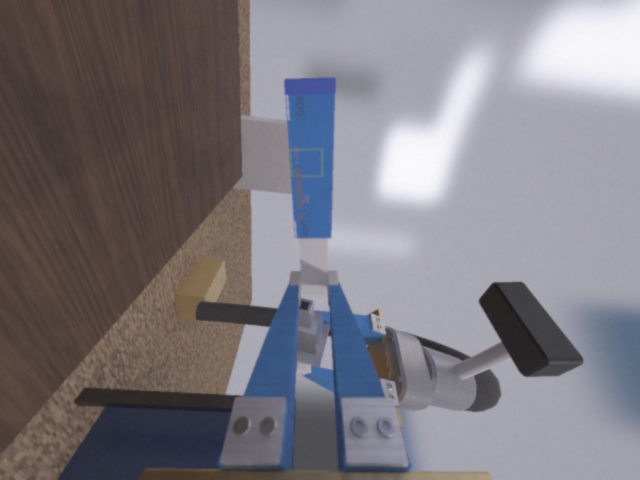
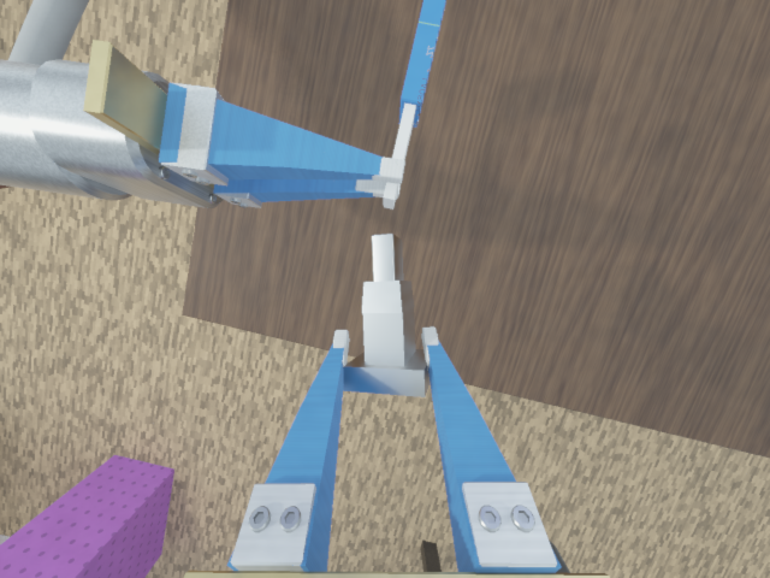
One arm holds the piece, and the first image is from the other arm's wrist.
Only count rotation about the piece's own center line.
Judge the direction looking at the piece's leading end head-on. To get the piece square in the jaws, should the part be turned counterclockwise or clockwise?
Counterclockwise

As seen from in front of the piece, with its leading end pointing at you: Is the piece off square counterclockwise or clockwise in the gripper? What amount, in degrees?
Clockwise, 14.9°
